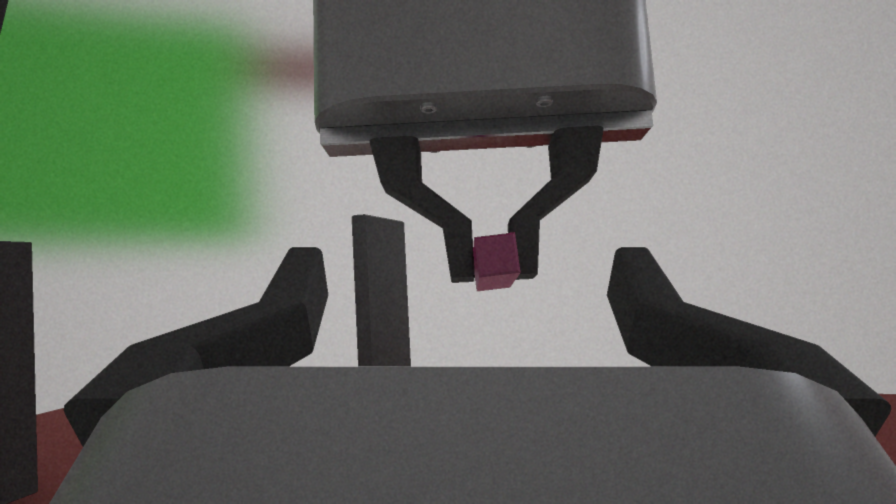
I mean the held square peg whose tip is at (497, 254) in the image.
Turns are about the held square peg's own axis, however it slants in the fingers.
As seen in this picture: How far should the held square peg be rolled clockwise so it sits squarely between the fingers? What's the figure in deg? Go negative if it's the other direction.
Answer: 4
